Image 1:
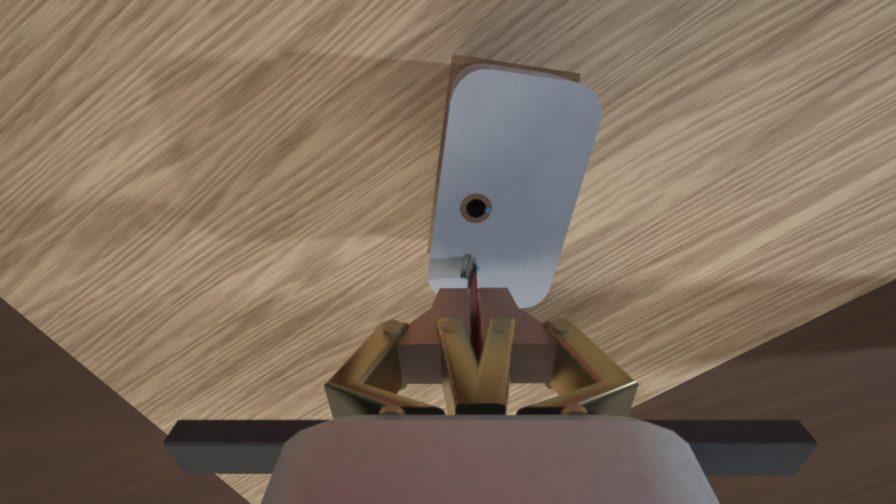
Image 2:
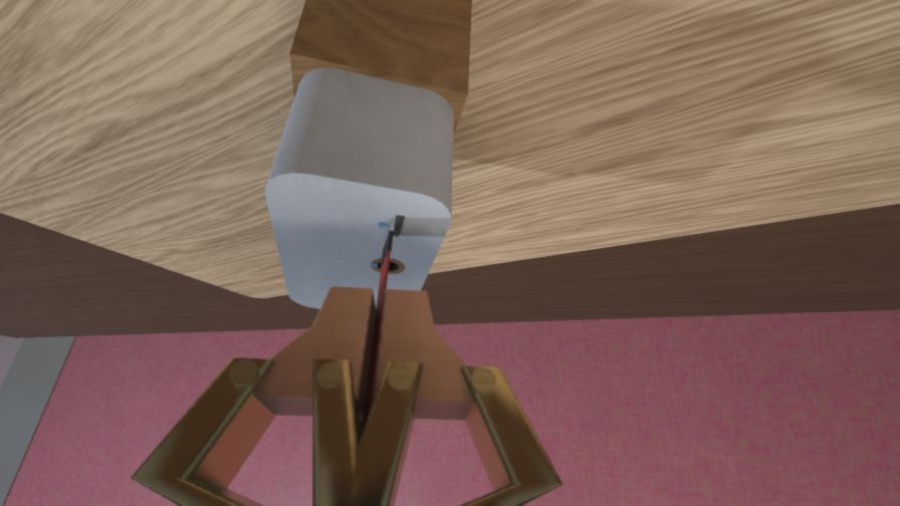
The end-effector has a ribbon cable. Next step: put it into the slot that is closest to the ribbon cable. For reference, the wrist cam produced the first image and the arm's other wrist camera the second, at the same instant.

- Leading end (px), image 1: (471, 266)
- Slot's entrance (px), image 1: (465, 266)
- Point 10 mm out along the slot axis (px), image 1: (466, 281)
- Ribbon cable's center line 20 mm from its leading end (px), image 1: (473, 303)
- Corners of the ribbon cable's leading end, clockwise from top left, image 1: (473, 256), (476, 257), (469, 276), (467, 276)
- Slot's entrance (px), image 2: (397, 226)
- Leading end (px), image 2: (389, 228)
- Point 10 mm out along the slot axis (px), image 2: (394, 260)
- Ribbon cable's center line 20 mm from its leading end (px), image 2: (381, 295)
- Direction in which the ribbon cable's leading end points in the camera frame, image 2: [0.01, -0.82, 0.57]
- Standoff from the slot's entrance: 0.5 mm
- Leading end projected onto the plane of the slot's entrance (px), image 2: (389, 226)
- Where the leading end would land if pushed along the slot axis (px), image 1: (471, 266)
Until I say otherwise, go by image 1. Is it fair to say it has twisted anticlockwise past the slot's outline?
No
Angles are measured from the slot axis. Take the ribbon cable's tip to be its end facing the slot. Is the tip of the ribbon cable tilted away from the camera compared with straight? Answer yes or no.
no
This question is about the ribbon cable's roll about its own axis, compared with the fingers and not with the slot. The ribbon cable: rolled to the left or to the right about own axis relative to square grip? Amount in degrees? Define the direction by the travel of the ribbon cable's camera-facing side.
Right, 15°
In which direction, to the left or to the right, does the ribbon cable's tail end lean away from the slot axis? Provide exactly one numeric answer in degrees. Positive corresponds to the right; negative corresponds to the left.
-1
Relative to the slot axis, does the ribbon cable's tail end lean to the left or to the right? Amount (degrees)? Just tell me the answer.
Left, 1°
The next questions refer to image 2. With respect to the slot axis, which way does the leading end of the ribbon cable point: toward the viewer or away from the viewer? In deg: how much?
Away, 4°
